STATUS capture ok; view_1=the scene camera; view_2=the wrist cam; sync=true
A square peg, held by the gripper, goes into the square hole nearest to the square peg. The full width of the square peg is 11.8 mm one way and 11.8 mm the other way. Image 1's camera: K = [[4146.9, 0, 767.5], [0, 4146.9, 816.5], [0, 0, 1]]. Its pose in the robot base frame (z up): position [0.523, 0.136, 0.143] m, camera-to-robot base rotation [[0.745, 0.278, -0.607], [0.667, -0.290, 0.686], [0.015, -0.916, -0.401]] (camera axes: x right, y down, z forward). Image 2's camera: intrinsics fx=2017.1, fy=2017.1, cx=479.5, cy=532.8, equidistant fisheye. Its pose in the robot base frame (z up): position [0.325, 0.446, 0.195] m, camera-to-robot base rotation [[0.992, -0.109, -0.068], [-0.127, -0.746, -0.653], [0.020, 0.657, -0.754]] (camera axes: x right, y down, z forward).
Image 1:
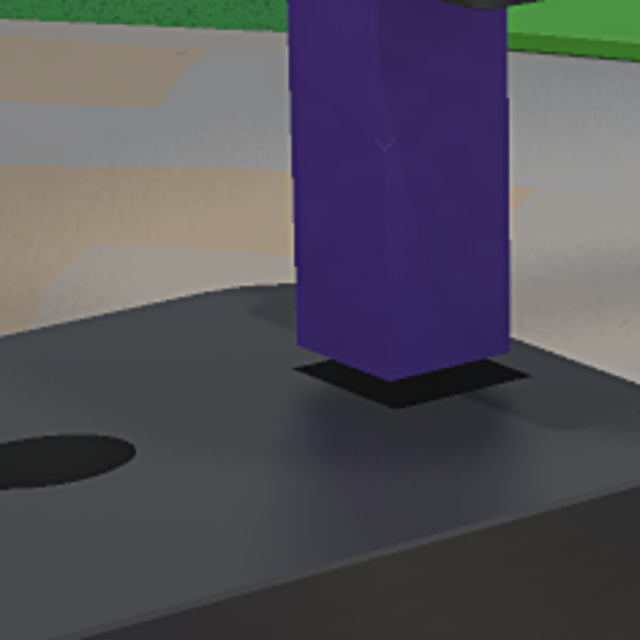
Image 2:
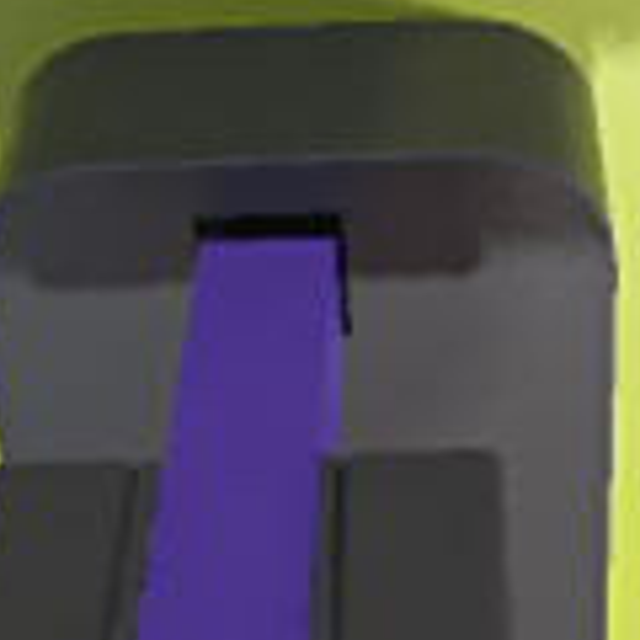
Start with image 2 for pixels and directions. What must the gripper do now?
Move the square peg 1 mm to the near side. Then push it straight in.
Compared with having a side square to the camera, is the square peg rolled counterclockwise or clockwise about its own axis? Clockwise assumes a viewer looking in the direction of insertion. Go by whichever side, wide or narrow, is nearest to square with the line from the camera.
counterclockwise
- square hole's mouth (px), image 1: x=412, y=372
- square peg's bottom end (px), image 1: x=404, y=348
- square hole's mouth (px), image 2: x=272, y=276
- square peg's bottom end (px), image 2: x=272, y=296
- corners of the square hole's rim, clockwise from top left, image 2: x=191, y=216, x=343, y=210, x=351, y=335, x=206, y=340
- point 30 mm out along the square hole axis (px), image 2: x=249, y=492
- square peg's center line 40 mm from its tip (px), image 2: x=238, y=604
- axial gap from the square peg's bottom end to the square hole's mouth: 2 mm
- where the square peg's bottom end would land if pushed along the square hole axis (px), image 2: x=273, y=283
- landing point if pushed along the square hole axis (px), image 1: x=404, y=374
